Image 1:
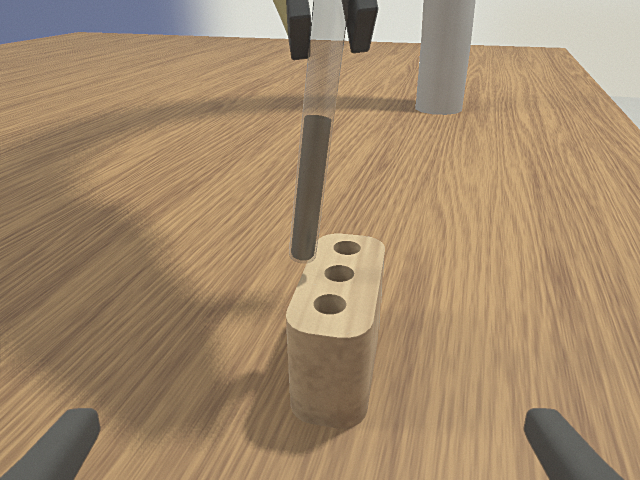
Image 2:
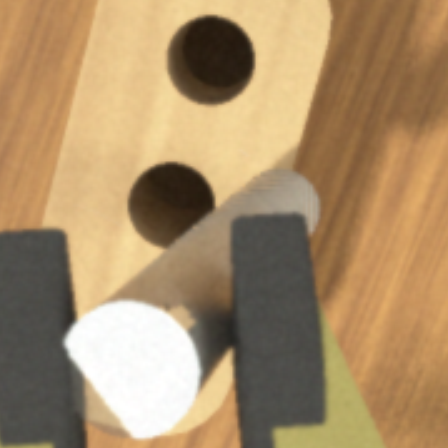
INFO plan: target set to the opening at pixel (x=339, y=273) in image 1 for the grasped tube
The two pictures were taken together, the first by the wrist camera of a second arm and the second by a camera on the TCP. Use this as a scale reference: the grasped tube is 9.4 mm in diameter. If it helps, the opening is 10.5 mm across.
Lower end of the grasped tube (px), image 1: (302, 256)
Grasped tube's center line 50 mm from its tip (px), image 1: (318, 109)
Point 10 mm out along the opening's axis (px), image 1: (339, 248)
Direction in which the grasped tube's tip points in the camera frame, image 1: [-0.11, 0.87, 0.48]
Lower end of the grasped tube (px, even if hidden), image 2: (279, 208)
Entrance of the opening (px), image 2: (171, 205)
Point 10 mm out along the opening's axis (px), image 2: (166, 216)
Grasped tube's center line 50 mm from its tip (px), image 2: (211, 282)
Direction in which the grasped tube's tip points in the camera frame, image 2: [0.15, -0.22, 0.96]
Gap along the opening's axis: 7.8 mm
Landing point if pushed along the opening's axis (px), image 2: (279, 199)
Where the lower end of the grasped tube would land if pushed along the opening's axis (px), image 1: (302, 275)
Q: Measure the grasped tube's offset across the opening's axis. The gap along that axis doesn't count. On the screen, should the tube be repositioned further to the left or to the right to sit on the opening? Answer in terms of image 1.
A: It should be repositioned further to the right.
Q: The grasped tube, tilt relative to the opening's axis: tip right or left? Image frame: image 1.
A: Left
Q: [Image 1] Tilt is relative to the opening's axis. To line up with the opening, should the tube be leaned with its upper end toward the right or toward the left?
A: Its upper end should be leaned toward the left.
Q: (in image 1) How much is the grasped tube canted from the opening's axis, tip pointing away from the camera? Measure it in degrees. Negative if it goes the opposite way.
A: -1
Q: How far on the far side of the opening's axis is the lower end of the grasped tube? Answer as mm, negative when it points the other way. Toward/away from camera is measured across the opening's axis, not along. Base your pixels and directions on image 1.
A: -1.6
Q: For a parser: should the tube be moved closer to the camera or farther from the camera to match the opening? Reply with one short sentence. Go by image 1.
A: It should be moved farther from the camera.
